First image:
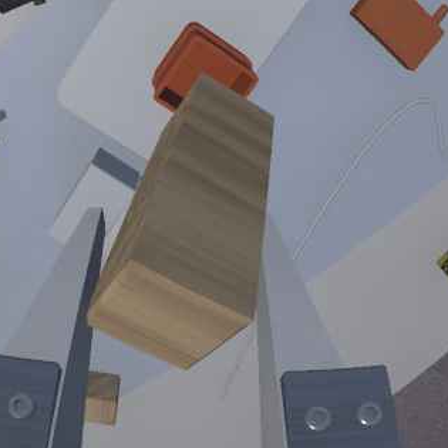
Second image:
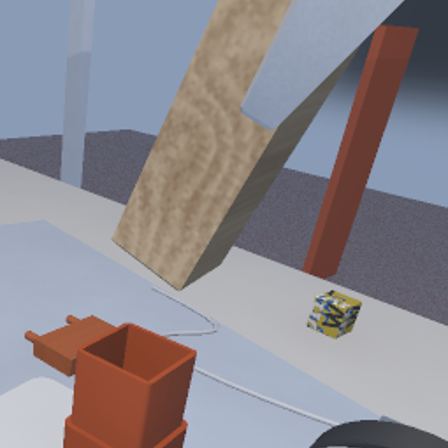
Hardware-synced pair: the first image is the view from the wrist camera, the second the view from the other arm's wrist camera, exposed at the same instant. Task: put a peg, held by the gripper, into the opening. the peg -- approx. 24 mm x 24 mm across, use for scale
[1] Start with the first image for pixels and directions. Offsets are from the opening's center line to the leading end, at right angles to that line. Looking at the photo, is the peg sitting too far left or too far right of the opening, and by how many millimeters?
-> Too far right, 1.6 mm
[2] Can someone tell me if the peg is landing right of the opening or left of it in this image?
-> It's landing right of it.
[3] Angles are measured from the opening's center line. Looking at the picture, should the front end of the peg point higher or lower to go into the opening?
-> lower
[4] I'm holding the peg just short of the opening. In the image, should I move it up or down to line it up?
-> up
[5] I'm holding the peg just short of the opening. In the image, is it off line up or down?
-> down
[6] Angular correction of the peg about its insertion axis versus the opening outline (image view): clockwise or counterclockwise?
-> clockwise
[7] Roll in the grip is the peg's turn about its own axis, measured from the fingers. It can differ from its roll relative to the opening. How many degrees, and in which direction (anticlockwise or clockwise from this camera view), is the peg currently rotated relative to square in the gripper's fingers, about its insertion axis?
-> 28°, clockwise
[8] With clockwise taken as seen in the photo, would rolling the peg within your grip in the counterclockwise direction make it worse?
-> No
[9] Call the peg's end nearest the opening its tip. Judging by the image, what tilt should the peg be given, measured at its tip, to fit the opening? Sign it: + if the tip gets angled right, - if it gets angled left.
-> -12°
